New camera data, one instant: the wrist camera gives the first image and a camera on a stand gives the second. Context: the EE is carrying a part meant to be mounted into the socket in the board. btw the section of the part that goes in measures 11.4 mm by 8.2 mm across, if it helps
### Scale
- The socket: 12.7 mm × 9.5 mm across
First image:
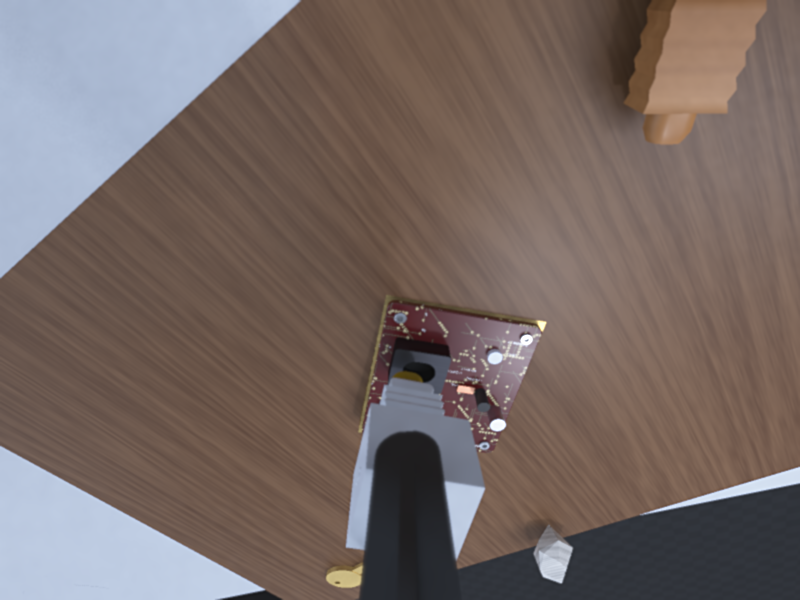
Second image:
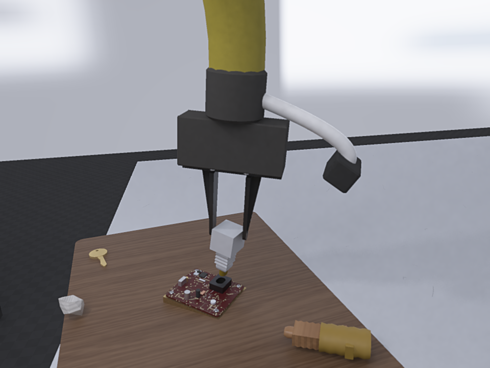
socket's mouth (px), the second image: (220, 280)
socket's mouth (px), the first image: (418, 372)
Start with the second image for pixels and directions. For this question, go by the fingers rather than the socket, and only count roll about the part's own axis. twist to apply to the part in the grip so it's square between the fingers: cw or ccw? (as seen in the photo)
ccw
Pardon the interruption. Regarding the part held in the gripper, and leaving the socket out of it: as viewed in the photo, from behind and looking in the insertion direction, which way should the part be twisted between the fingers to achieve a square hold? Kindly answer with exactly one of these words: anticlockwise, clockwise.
anticlockwise
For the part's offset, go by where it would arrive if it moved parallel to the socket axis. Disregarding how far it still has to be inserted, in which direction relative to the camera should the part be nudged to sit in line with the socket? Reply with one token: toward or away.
toward
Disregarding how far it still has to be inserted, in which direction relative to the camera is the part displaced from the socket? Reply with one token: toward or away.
away
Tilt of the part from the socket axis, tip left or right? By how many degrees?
left, 5°
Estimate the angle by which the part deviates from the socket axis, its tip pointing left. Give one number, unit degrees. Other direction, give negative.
5
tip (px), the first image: (406, 381)
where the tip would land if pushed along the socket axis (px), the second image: (222, 278)
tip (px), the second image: (223, 273)
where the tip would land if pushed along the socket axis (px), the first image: (406, 370)
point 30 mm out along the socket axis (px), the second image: (221, 257)
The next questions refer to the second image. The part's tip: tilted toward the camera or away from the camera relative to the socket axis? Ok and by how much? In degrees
away, 2°
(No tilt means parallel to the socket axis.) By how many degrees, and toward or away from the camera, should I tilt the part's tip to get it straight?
2 degrees, toward the camera.
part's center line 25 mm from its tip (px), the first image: (408, 426)
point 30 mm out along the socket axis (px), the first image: (422, 430)
